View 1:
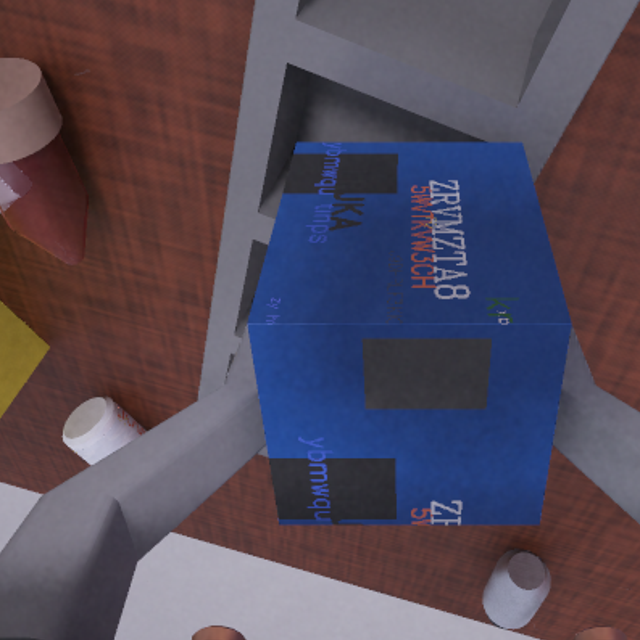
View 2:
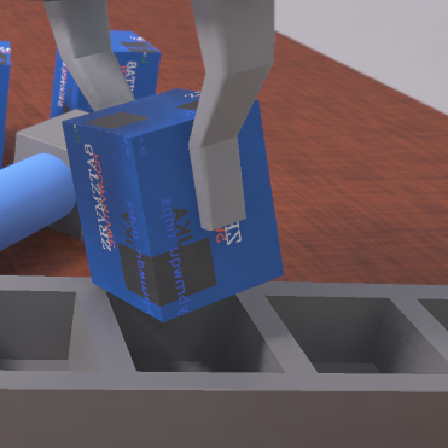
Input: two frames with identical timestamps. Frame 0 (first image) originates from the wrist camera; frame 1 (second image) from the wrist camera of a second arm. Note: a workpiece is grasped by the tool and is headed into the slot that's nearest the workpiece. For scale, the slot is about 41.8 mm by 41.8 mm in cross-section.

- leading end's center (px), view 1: (409, 236)
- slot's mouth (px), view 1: (366, 182)
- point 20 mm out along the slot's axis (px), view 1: (337, 249)
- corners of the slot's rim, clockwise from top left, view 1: (286, 62), (497, 146), (431, 279), (257, 212)
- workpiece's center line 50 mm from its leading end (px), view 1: (409, 424)
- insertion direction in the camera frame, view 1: [0.23, -0.71, 0.66]
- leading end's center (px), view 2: (184, 279)
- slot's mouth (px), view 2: (190, 330)
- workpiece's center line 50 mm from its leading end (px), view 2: (157, 118)
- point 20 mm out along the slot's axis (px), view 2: (200, 268)
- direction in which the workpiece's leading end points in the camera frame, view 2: [0.19, 0.96, 0.20]
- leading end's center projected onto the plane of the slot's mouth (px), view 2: (179, 308)
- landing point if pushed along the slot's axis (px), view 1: (420, 203)
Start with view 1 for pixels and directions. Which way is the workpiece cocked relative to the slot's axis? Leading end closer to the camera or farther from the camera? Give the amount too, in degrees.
farther, 15 degrees
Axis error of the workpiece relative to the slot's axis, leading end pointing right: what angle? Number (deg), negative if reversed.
-9
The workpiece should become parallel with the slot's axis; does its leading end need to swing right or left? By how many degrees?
right, 9 degrees
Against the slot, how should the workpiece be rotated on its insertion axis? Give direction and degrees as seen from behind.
Clockwise 18°
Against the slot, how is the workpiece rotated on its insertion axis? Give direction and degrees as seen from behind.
Anticlockwise 18°
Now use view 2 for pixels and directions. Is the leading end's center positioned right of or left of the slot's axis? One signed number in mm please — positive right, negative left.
-4.1
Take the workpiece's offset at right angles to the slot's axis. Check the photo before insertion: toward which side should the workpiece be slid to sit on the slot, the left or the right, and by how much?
The right, 4.1 mm
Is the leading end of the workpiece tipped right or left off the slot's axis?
right
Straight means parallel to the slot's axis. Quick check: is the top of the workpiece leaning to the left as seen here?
Yes.
